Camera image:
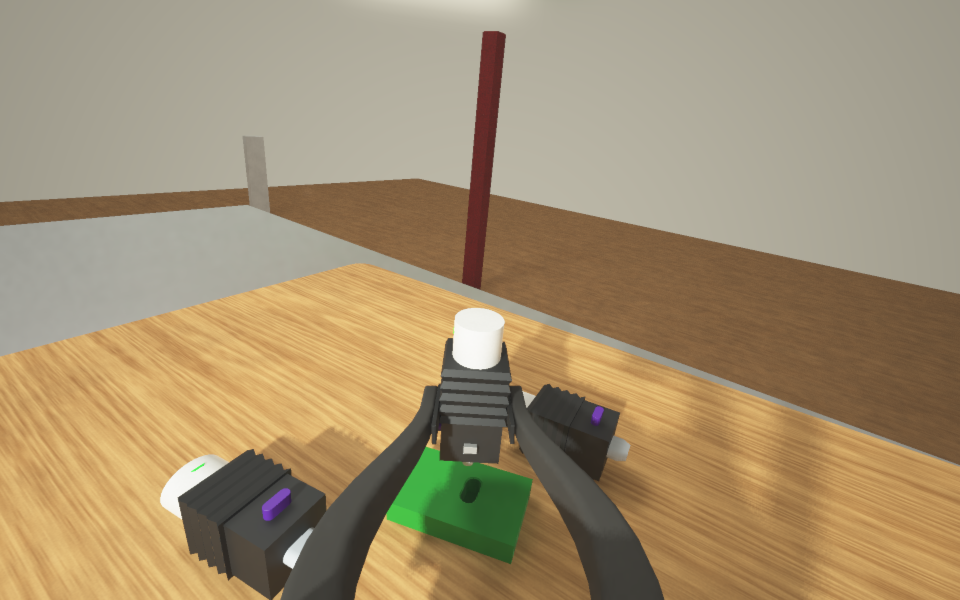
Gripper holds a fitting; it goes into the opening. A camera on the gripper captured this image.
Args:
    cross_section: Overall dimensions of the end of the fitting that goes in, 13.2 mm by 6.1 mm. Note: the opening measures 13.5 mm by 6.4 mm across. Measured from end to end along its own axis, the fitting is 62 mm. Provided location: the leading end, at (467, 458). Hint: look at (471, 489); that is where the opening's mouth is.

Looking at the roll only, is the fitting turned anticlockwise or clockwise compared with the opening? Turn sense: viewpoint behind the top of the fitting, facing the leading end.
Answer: anticlockwise

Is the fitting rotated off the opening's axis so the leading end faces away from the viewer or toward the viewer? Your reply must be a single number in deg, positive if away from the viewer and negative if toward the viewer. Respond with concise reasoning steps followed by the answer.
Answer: Leading end at (467, 458)
50 mm back along its center line: (477, 348)
If it were straight, that would be at (479, 351)
The difference has a component of 3.3 px away from the viewer
At about 1.31 px/mm, that's 3.3 / 1.31 = 2.5 mm
Its top leans asin(2.5 / 50) = 3° that way, so its leading end points toward the viewer
Answer: -3

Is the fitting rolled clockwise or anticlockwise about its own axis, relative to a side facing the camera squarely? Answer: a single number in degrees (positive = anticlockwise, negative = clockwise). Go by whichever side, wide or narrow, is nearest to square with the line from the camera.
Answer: 3

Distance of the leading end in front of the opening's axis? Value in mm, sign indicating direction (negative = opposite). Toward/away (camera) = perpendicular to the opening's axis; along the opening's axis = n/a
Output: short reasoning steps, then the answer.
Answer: Leading end at (467, 458), opening at (471, 489)
Gap along the axis ≈ 13.6 mm
Pushed straight in, it lands at (465, 483)
Its miss has a component of 5.5 px away from the viewer
Scale that way ≈ 1.84 px/mm
Offset = 5.5 / 1.84 = 3.0 mm
Answer: -3.0

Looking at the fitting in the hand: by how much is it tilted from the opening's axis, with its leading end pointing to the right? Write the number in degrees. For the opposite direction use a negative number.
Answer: 1

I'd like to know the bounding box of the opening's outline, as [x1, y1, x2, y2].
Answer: [460, 477, 481, 502]

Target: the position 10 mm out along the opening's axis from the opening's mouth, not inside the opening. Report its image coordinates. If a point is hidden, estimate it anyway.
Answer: (473, 470)

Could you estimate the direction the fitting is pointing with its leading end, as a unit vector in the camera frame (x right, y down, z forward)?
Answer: [-0.08, 0.94, 0.33]

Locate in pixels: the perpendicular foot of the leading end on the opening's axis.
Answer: (474, 464)
